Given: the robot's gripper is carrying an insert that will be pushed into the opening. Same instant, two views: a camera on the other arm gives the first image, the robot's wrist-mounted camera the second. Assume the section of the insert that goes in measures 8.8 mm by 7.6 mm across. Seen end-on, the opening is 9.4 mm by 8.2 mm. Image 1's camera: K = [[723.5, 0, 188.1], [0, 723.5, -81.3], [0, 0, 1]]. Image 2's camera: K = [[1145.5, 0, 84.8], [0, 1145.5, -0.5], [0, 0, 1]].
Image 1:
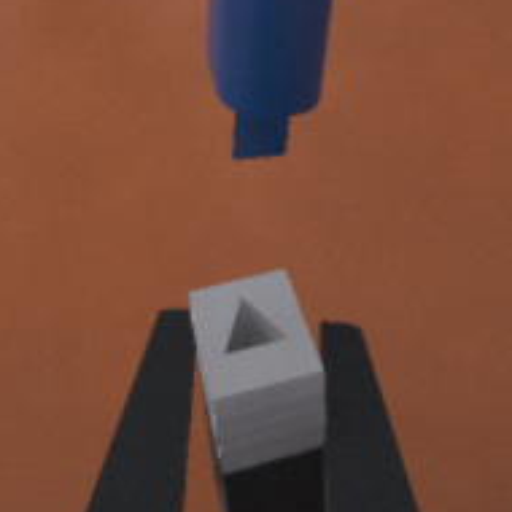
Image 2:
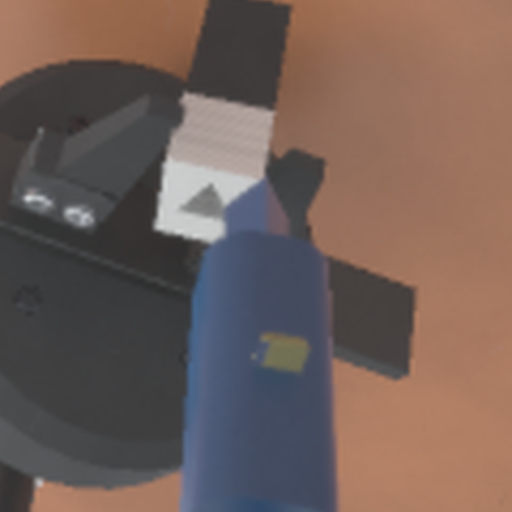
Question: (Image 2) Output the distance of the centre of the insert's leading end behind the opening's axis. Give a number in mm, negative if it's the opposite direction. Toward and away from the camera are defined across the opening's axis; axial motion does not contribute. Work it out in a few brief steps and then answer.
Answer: Image 2: leading end at [259, 196], opening at [207, 205]
Image 1: leading end at [255, 148], opening at [251, 328]
Let g be the gap along the axis, d the offset away from image 2's camera, and s the offset to the right in image 2
s ≈ 7.3 mm
In image 2 it looks -2.9 mm out along the axis: 0.74 g + 0.67 d - 0.02 s = -2.9
In image 1 it looks 25.1 mm out along the axis: 0.6 g - 0.78 d + 0.16 s = 25.1
Solving: g = 14.2 mm, d = -19.8 mm
=> -19.8
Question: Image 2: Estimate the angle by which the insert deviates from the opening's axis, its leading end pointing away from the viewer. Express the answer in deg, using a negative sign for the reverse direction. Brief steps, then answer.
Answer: Leading end at [259, 196]
30 mm back along its center line: [257, 390]
If it were straight, that would be at [228, 380]
The difference has a component of 5.1 px away from the viewer
At about 4.98 px/mm, that's 5.1 / 4.98 = 1.0 mm
Its rear end leans asin(1.0 / 30) = 2° that way, so its leading end points toward the viewer
=> -2
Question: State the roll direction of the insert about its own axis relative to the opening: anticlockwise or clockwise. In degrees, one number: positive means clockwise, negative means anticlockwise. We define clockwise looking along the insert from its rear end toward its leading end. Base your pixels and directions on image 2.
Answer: 3
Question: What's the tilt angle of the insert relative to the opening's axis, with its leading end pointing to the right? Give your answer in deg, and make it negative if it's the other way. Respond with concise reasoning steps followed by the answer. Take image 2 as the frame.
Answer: Leading end at [259, 196]
30 mm back along its center line: [257, 390]
If it were straight, that would be at [228, 380]
The difference has a component of 30.8 px to the right
At about 8.61 px/mm, that's 30.8 / 8.61 = 3.6 mm
Its rear end leans asin(3.6 / 30) = 7° that way, so its leading end points to the left
=> -7
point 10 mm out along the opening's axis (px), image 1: [246, 278]
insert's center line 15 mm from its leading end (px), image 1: [261, 71]
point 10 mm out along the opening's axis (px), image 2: [196, 253]
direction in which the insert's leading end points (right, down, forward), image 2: [0.12, -0.64, 0.76]
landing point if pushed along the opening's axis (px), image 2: [271, 127]
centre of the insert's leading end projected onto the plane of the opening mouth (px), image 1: [260, 214]
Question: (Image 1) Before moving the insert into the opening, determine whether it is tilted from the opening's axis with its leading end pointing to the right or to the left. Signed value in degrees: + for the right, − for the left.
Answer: -7
